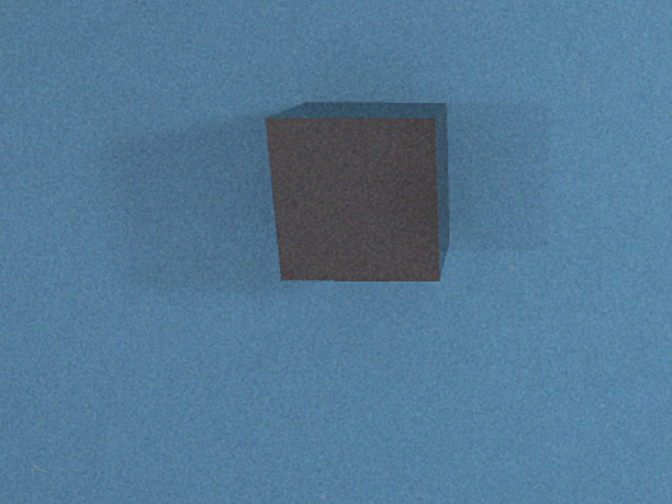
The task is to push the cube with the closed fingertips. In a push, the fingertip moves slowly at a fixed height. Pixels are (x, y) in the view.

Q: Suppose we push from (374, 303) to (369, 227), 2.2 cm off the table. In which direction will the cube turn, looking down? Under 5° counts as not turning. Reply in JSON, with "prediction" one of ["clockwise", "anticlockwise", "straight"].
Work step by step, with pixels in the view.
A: In the view, it goes mostly up.
The center of mass is at (368, 186).
The push's line passes through the center of mass.
Pushing up, through the center of mass, slides it with almost no turn.
Answer: {"prediction": "straight"}
